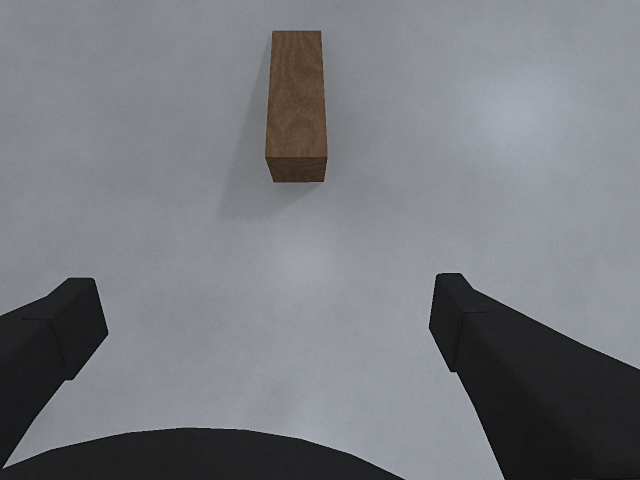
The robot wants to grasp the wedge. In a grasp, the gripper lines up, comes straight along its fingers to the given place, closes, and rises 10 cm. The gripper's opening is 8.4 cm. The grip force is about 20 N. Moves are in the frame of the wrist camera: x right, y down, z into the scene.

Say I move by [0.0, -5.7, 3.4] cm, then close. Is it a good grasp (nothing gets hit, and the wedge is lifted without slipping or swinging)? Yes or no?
No

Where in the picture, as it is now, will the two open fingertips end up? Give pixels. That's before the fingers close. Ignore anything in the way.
[159, 124] and [402, 124]

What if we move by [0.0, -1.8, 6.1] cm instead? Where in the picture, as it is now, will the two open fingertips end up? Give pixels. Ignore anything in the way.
[187, 237] and [388, 235]

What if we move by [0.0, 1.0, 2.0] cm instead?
[140, 327] and [412, 323]
